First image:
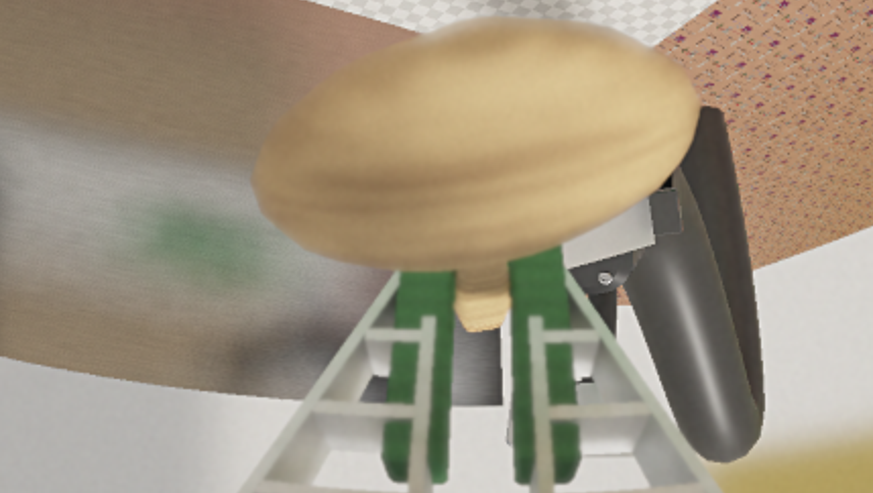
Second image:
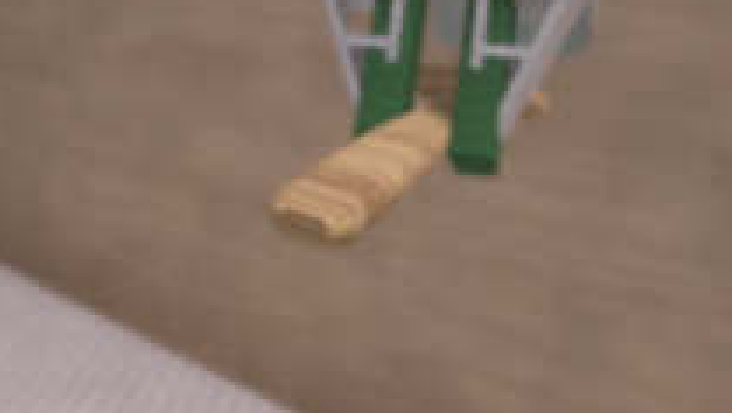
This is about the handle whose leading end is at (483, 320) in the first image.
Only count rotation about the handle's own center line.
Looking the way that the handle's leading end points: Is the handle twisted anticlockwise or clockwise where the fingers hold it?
Anticlockwise
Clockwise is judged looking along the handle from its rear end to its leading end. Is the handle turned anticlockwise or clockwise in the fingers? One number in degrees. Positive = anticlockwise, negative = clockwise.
10.6
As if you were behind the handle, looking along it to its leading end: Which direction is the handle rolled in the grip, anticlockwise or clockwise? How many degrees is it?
Anticlockwise, 10.6 deg
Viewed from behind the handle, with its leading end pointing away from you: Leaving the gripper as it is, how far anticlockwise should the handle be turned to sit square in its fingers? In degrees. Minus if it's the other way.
-10.6
